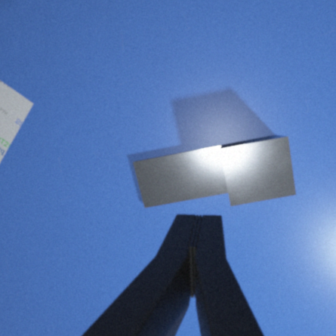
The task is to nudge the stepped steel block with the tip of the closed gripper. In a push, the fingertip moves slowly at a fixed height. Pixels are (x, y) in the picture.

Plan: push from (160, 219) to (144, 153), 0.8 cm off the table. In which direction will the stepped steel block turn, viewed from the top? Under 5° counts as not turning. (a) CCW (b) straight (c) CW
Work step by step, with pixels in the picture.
In the picture, it goes mostly up.
The center of mass is at (238, 169).
The push's line passes left of the center of mass.
Pushing up, left of the center of mass, turns it clockwise.
Answer: c
